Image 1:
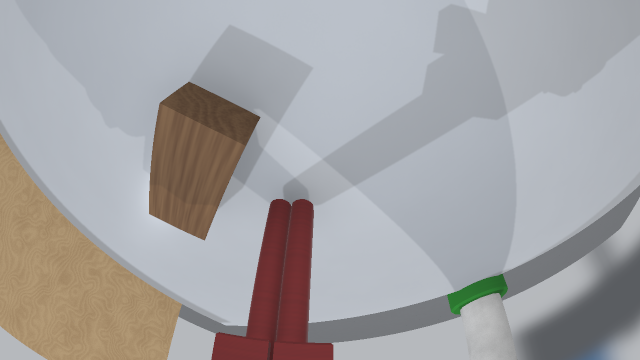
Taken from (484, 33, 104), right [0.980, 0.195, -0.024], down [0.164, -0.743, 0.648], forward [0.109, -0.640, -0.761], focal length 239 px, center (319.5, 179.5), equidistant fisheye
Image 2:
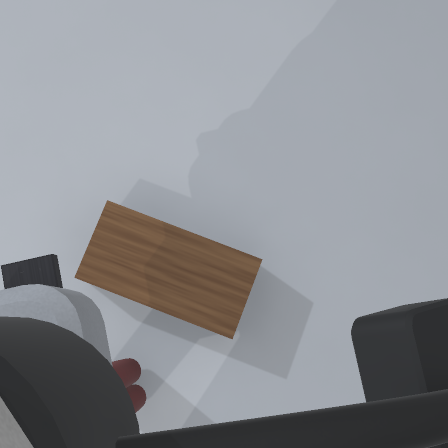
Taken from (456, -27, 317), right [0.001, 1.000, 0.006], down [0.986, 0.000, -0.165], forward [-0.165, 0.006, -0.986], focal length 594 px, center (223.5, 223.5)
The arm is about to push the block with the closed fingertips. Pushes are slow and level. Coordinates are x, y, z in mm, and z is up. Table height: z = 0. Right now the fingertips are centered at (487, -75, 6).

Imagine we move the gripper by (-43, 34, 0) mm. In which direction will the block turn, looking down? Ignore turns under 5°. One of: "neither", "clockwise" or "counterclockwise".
counterclockwise
